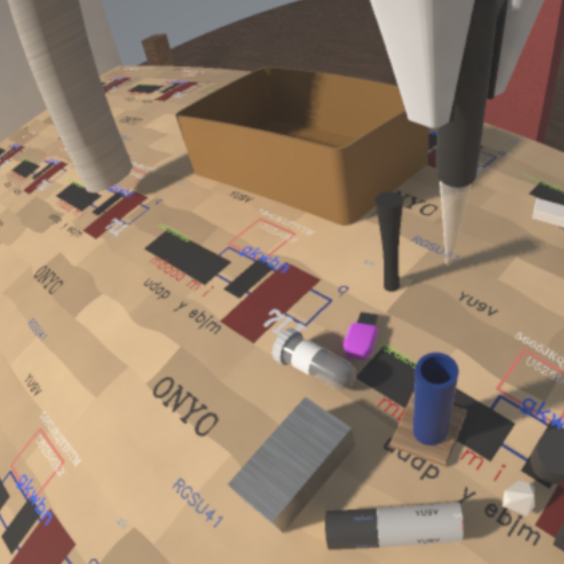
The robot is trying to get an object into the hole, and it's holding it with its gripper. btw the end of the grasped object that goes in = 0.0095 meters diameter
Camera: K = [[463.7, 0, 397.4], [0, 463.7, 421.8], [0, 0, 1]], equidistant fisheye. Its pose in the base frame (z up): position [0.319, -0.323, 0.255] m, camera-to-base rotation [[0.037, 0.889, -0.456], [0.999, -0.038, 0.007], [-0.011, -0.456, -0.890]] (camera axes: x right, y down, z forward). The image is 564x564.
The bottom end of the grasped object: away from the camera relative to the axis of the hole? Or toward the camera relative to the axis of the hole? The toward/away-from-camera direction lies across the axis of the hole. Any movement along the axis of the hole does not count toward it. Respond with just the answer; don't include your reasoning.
away

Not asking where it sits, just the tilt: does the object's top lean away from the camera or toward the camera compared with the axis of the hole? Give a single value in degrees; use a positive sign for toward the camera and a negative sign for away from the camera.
16

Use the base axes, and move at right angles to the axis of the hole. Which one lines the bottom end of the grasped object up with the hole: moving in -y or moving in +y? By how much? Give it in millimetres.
-y, 1.3 mm

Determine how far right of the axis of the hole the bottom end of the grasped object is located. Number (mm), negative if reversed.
0.1

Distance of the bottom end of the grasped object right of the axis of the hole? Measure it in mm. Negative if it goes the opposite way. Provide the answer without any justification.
0.1

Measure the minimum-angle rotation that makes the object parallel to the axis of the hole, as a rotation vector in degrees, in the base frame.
[-3, -16, 0]

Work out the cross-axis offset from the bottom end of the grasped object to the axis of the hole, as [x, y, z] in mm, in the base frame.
[7.2, -1.3, 0.0]
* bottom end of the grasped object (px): (448, 263)
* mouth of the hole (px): (437, 369)
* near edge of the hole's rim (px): (435, 384)
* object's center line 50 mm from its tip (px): (456, 173)
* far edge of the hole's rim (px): (438, 356)
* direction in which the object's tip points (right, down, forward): [0.05, 0.20, 0.98]
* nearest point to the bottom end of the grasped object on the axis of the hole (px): (447, 277)
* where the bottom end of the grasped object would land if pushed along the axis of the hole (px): (438, 357)
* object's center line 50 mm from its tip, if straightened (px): (459, 144)
